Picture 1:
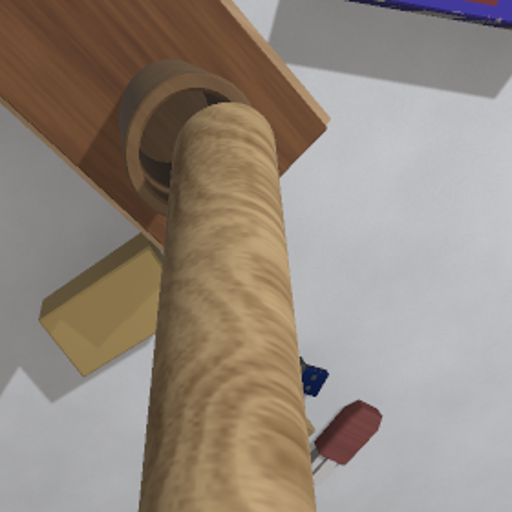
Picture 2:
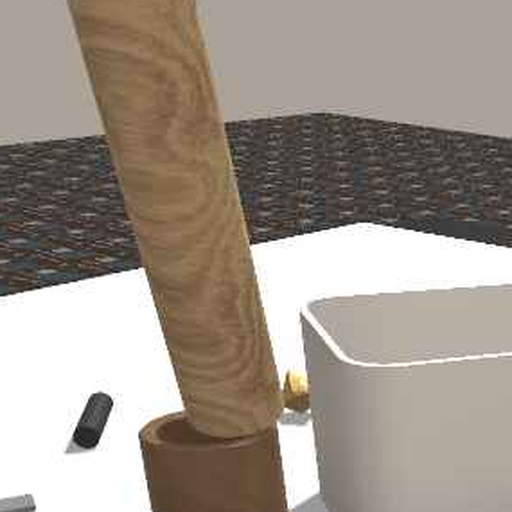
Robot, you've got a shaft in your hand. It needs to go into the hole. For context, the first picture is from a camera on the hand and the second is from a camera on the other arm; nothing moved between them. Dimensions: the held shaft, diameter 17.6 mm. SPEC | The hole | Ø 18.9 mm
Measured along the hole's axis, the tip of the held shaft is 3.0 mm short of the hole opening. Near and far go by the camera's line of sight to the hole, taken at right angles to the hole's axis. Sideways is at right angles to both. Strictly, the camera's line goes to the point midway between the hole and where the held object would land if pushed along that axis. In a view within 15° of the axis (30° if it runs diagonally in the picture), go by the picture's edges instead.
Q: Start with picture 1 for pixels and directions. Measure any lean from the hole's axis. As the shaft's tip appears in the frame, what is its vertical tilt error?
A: Tip tilted up
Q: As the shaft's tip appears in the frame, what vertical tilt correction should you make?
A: Tip tilted down
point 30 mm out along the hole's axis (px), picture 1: (217, 188)
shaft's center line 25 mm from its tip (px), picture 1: (223, 237)
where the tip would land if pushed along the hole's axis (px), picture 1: (220, 151)
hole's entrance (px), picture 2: (208, 426)
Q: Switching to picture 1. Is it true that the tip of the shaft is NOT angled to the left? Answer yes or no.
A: yes
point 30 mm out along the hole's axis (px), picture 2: (185, 272)
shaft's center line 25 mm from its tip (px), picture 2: (208, 299)
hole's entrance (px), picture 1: (191, 151)
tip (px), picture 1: (223, 154)
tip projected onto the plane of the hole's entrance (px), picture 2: (238, 423)
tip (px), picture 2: (236, 408)
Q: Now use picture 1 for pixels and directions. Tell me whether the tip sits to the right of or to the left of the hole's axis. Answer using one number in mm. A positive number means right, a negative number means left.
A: 5
